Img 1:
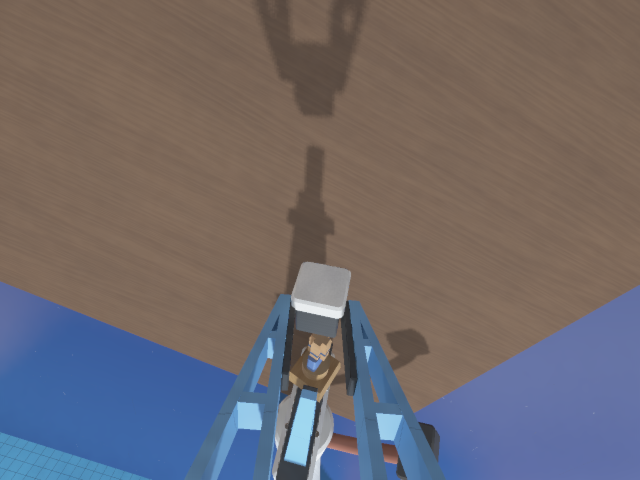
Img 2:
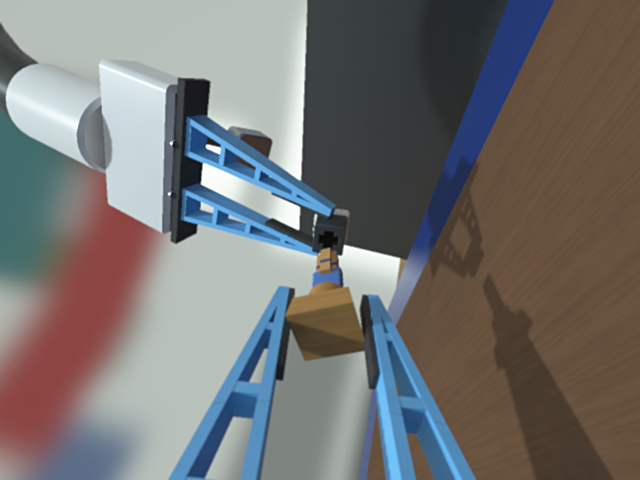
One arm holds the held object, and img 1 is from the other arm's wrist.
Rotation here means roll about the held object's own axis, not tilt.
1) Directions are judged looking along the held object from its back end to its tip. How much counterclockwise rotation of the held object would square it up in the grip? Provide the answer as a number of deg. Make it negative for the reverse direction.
-21
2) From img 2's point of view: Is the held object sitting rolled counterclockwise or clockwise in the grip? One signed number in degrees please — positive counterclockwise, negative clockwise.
21
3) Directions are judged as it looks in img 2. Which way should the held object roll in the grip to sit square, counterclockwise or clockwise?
clockwise
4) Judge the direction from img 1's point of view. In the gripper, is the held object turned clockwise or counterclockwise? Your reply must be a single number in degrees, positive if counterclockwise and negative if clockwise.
-21
